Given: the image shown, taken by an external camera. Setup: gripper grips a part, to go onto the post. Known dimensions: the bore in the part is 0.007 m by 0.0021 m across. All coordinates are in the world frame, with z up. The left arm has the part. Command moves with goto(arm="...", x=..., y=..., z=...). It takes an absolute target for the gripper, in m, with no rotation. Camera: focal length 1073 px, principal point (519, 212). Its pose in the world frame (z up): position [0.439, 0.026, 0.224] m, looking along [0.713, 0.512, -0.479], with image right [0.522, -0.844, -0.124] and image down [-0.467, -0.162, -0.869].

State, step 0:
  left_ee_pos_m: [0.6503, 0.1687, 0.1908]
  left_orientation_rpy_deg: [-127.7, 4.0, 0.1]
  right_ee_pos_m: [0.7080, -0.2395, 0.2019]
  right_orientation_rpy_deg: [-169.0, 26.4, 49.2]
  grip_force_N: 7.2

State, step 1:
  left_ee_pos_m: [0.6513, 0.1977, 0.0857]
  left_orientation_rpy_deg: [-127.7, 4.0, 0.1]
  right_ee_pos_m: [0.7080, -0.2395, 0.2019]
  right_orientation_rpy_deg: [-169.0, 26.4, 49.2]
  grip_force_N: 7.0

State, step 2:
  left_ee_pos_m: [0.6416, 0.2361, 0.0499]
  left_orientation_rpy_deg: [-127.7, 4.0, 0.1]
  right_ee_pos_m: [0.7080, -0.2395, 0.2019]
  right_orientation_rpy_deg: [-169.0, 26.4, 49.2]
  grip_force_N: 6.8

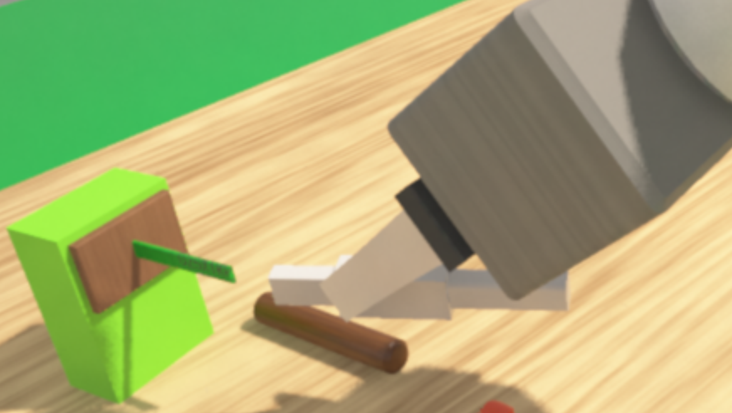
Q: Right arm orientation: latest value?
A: [-169.0, 26.4, 49.2]
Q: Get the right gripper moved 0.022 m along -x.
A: goto(arm="right", x=0.6860, y=-0.2395, z=0.2019)
